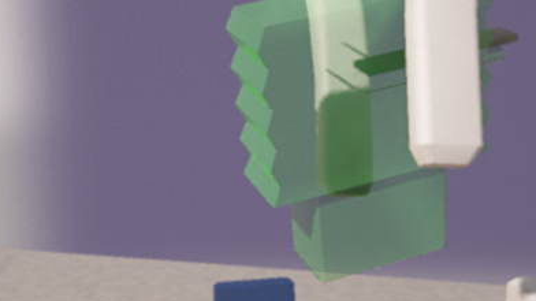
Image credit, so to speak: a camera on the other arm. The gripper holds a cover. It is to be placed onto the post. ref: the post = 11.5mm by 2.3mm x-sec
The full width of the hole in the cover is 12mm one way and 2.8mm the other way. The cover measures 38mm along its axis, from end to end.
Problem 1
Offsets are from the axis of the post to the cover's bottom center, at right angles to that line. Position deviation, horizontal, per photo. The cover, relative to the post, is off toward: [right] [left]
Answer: Right
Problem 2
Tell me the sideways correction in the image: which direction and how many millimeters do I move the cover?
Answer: Left, 17 mm
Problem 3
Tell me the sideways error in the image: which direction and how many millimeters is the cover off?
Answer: Right, 17 mm
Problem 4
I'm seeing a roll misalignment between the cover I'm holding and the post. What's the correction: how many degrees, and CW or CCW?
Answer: 3° CW
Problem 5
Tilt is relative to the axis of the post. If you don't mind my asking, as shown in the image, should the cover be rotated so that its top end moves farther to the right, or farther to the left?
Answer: Its top end should move 3° farther to the right.
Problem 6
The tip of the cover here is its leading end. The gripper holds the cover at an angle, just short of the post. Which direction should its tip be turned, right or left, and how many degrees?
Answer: Left, 3 degrees
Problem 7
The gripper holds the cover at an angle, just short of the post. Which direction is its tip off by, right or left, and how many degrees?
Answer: Right, 3 degrees
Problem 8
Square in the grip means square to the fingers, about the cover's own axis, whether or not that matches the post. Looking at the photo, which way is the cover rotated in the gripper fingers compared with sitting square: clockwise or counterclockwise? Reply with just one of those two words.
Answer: clockwise
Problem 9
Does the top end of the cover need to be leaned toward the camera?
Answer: No
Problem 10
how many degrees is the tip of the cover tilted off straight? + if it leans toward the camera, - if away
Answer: -21°
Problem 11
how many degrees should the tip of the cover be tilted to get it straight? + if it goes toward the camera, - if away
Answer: +21°
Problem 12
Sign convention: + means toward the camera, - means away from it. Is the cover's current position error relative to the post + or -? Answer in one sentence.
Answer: The error is -.
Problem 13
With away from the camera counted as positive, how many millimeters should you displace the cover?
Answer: -5 mm
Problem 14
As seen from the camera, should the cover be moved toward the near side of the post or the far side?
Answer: near
